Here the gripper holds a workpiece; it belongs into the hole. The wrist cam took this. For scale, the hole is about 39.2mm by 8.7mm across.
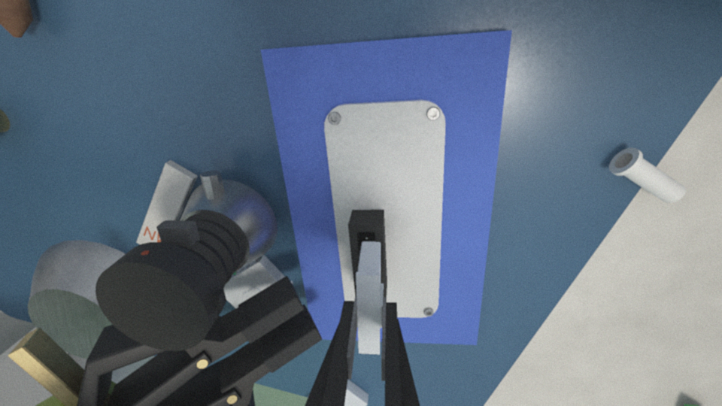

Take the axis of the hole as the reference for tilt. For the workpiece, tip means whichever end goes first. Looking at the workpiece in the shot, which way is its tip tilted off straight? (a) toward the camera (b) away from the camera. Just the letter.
b

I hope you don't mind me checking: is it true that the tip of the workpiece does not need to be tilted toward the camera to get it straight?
No

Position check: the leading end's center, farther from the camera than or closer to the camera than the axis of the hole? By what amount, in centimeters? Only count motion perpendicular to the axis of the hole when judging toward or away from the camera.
Closer, 0.04 cm

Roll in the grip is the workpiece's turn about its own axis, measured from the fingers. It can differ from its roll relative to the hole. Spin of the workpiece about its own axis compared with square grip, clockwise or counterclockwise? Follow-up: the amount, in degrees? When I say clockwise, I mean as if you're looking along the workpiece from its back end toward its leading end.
0°

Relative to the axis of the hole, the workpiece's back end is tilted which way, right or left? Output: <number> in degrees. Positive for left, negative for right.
-1

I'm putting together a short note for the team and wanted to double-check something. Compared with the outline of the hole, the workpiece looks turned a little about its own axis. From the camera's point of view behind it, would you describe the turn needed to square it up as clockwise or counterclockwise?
Counterclockwise
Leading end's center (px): [371, 277]
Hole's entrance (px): [368, 265]
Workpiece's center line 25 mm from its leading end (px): [368, 314]
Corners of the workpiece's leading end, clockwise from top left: [361, 241], [380, 241], [380, 309], [363, 309]
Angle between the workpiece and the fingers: 0°
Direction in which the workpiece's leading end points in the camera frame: [0.08, -0.40, 0.91]
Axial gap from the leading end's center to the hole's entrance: 0.90 cm
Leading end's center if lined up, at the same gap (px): [366, 277]
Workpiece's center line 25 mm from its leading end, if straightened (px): [367, 316]
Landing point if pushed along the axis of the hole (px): [373, 265]
